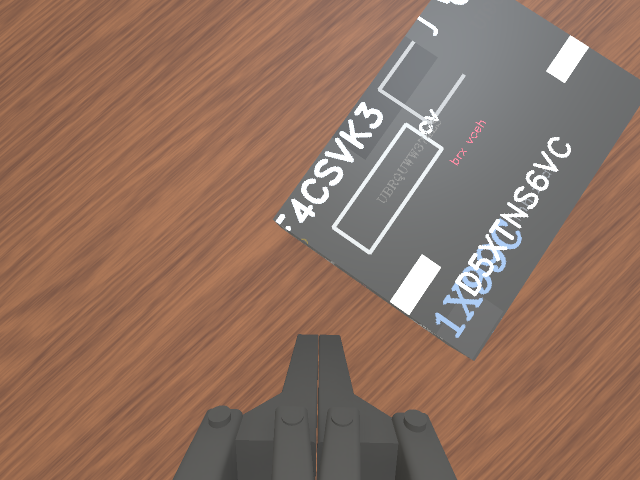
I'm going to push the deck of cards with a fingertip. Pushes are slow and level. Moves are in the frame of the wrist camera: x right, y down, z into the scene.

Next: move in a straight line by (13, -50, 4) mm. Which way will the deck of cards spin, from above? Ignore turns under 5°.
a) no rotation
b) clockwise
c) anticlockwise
b

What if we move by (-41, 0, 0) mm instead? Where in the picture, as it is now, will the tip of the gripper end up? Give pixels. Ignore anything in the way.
(190, 353)
